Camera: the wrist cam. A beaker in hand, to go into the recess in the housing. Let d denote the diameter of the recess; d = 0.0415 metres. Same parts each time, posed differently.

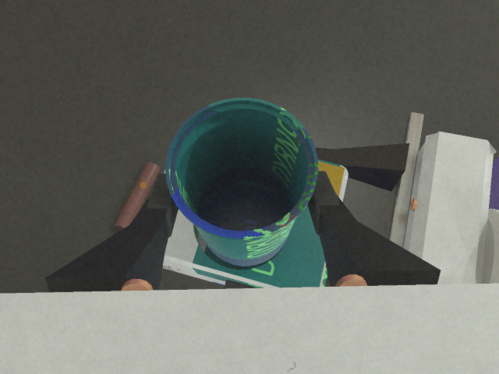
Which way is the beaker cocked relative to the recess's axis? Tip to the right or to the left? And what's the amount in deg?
right, 1°
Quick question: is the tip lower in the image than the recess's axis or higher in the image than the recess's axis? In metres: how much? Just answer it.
lower, 0.0016 m
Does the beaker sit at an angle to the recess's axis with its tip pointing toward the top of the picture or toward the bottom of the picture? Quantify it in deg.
down, 1°
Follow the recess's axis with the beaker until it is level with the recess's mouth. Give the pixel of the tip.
(245, 224)

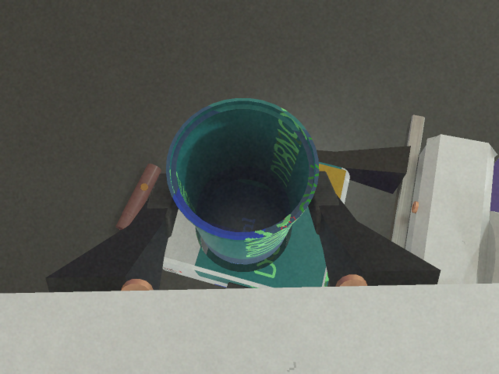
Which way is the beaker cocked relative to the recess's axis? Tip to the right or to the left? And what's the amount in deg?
0°
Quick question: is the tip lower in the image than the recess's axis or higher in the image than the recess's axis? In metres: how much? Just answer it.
0.0000 m
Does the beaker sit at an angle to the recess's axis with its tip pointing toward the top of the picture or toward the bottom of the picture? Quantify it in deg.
0°
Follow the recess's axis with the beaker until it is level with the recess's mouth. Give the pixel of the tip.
(243, 223)

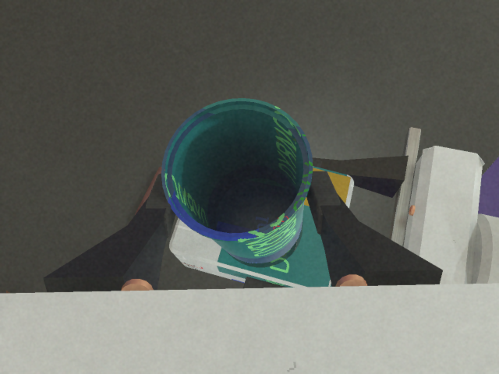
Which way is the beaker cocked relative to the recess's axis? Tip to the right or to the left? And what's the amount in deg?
right, 7°
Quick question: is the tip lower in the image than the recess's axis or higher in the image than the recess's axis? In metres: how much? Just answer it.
lower, 0.0047 m
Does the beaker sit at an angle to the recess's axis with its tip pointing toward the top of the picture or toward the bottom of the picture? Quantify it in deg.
0°
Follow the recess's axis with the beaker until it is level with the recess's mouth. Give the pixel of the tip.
(255, 233)

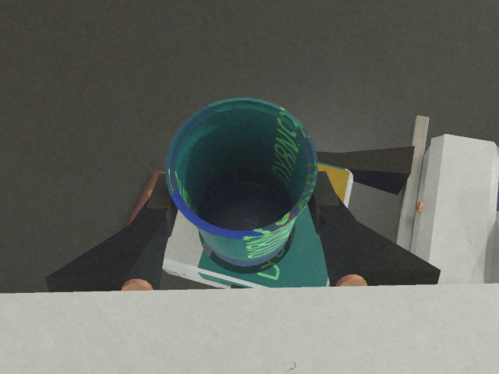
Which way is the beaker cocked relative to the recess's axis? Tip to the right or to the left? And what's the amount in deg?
0°
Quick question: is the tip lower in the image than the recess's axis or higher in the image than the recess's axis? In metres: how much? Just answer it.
0.0000 m
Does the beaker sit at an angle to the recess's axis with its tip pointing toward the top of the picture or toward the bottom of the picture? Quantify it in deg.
0°
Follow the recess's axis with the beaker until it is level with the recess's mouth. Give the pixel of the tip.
(246, 225)
